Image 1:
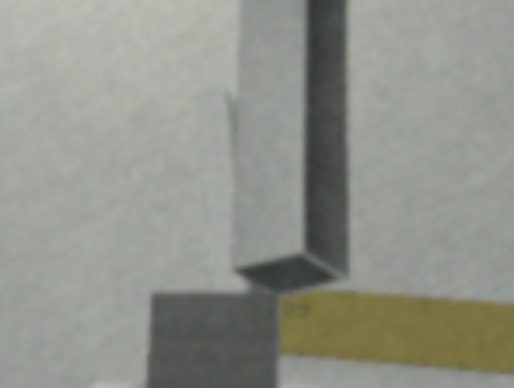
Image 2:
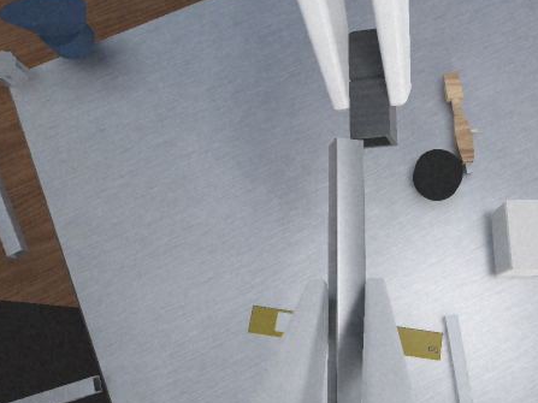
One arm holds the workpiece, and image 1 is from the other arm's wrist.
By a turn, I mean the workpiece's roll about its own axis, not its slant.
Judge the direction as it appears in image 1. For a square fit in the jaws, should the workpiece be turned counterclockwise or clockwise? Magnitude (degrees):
21° clockwise
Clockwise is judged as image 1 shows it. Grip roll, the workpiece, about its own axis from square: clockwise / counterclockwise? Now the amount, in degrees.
21° counterclockwise
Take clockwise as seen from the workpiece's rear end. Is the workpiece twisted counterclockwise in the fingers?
no
